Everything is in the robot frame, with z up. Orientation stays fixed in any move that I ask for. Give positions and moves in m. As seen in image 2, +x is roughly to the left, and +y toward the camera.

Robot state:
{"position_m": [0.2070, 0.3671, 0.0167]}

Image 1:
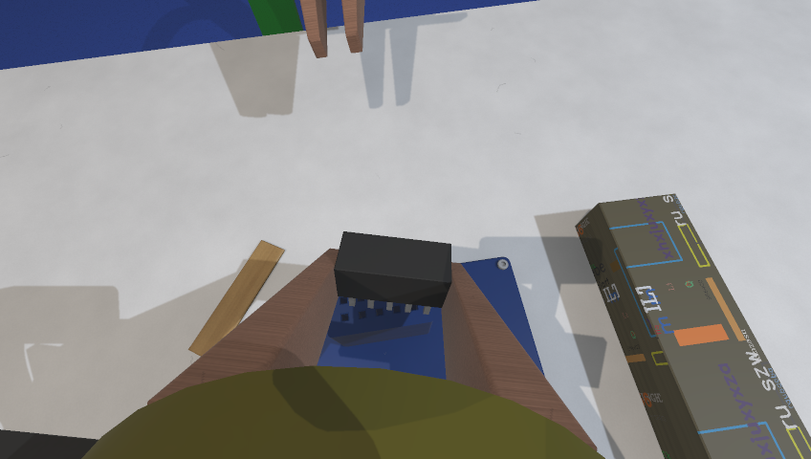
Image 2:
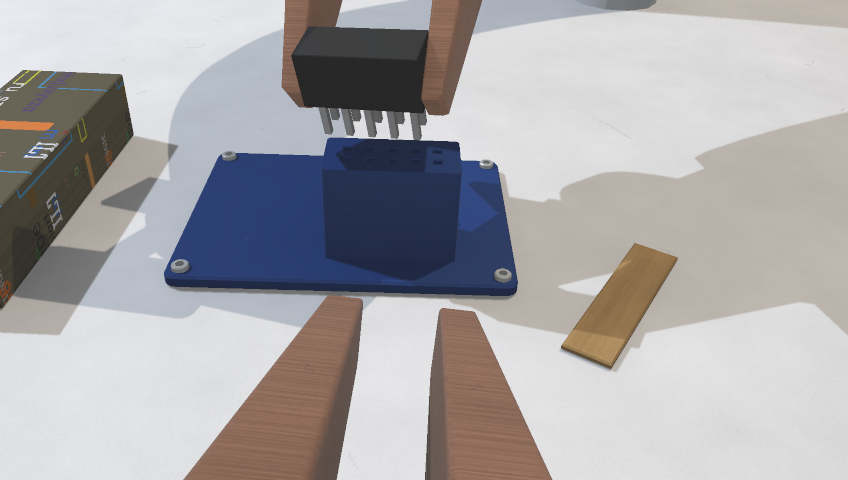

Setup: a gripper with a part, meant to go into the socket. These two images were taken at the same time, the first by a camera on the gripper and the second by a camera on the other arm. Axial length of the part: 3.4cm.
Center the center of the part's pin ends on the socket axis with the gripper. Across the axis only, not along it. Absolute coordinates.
[0.2010, 0.3685, 0.0167]
